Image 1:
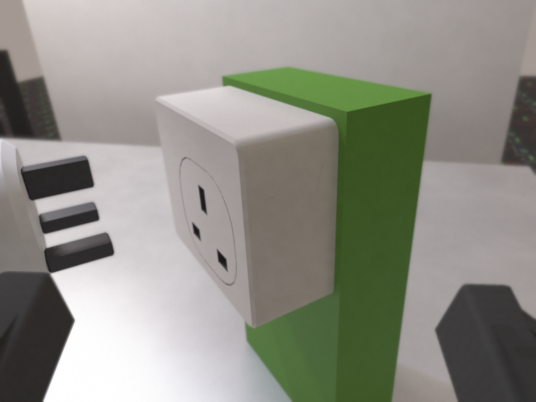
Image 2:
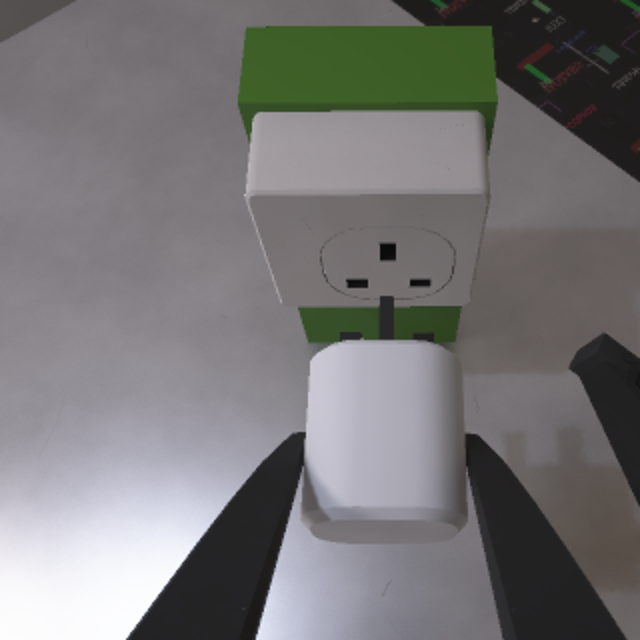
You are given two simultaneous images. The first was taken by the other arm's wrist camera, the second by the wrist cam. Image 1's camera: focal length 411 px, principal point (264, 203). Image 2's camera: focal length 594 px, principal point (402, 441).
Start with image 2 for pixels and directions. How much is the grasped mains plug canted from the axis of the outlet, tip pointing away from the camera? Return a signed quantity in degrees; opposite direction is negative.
+1
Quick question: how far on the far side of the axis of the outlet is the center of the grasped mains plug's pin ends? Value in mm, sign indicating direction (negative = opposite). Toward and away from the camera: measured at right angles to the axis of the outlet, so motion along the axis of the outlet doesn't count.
-17.5
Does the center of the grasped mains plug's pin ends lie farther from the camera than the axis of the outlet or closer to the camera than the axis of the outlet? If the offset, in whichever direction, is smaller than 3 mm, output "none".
Closer
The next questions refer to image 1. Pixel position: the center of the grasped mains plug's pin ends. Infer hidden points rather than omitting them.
(96, 195)
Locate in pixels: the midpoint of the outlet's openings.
(205, 220)
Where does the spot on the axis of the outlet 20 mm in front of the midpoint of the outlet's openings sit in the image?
(145, 238)
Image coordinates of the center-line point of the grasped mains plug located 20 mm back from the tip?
(15, 214)
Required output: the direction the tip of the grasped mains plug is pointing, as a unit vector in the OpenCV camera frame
[0.87, -0.25, 0.43]
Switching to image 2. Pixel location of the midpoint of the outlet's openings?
(388, 266)
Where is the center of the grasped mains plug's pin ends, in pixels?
(387, 318)
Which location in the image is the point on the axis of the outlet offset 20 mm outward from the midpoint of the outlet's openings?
(388, 318)
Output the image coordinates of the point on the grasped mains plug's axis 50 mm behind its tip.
(385, 484)
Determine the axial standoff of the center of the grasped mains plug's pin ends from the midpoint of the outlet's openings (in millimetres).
30.4 mm
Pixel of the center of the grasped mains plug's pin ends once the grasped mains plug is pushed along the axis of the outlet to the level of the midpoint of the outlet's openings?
(387, 231)
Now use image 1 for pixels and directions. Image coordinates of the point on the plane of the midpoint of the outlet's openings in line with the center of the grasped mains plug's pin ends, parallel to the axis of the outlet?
(198, 170)
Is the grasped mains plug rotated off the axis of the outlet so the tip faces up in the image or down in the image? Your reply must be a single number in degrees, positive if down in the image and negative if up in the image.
+1
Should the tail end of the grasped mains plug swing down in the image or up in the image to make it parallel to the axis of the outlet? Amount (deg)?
Down, 1 degree
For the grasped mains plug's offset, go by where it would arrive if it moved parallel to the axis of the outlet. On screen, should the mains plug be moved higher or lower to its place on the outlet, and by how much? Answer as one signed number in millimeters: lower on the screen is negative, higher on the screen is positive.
-15.7 mm
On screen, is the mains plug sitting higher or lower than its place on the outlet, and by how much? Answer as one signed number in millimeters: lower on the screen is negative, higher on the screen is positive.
+15.7 mm
